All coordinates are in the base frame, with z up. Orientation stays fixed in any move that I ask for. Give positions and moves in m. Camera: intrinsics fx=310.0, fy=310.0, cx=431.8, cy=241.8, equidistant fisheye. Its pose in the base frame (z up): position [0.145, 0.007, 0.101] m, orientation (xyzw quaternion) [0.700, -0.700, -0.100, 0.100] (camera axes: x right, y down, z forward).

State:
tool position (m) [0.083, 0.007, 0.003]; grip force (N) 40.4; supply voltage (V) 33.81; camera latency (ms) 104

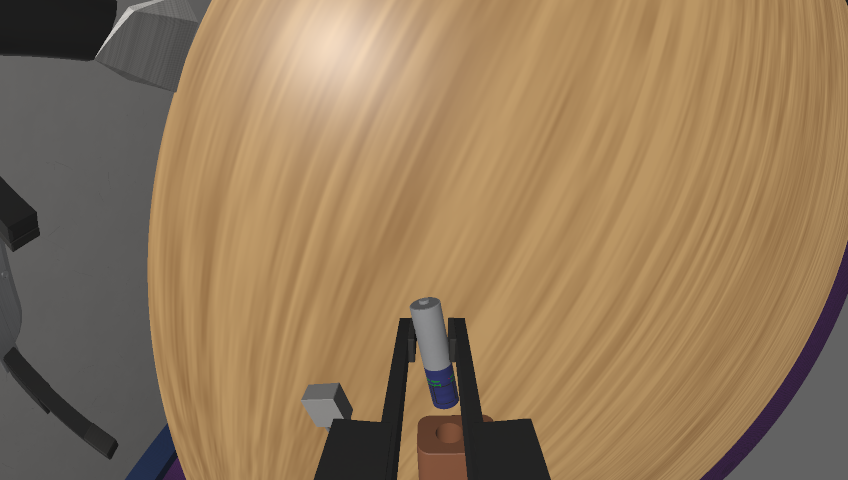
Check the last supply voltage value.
33.81 V
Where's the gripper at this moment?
[0.083, 0.007, 0.003]
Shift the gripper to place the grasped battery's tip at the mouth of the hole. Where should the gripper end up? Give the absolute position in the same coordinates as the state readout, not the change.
[0.062, 0.005, 0.003]
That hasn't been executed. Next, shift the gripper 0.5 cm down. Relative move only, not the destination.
[0.000, 0.000, -0.005]
